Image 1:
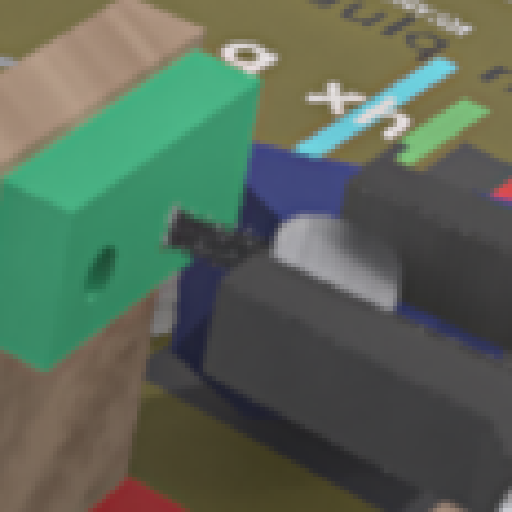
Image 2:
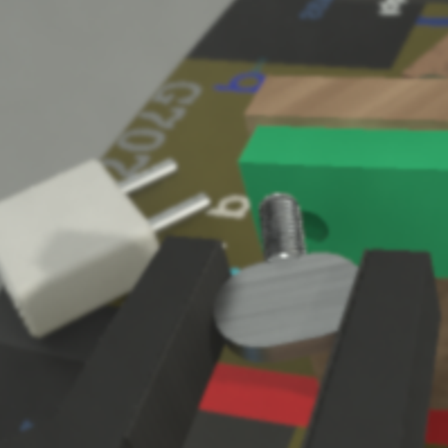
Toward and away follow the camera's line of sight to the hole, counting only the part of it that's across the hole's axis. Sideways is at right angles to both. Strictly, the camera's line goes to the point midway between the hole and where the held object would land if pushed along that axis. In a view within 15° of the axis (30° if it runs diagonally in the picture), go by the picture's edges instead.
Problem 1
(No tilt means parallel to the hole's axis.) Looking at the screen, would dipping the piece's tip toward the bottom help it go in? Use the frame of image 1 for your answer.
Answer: No
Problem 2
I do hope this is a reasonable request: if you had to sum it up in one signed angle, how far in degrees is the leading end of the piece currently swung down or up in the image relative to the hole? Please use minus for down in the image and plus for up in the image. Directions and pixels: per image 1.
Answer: -7°
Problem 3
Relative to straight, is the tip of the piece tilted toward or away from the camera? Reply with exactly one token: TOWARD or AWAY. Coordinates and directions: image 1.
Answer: TOWARD
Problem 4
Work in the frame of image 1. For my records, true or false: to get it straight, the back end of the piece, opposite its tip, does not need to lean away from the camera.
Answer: True
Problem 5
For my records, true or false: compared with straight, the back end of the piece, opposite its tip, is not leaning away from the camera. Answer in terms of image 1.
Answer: False
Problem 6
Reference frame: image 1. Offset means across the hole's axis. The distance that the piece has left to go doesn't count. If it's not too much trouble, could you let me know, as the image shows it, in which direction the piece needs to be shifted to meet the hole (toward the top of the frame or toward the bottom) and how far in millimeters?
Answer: Toward the bottom of the frame, 7.8 mm
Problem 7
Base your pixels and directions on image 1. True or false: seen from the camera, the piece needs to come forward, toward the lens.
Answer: False
